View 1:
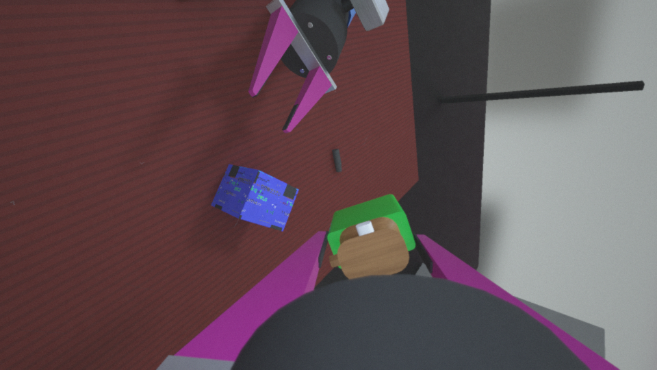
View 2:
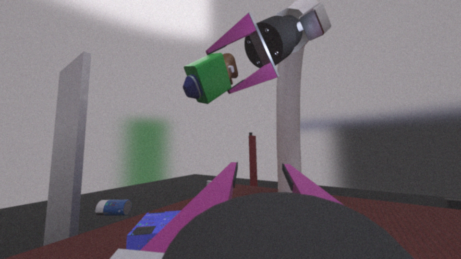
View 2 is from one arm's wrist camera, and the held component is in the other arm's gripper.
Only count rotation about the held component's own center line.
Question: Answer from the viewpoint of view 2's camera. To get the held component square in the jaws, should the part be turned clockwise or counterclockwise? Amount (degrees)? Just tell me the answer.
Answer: 19.8° counterclockwise
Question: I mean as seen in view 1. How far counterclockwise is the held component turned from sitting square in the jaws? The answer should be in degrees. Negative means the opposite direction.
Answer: 19.8
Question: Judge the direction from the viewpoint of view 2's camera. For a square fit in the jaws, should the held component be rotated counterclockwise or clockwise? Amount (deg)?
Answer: 19.8° counterclockwise
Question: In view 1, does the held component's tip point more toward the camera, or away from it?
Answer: away
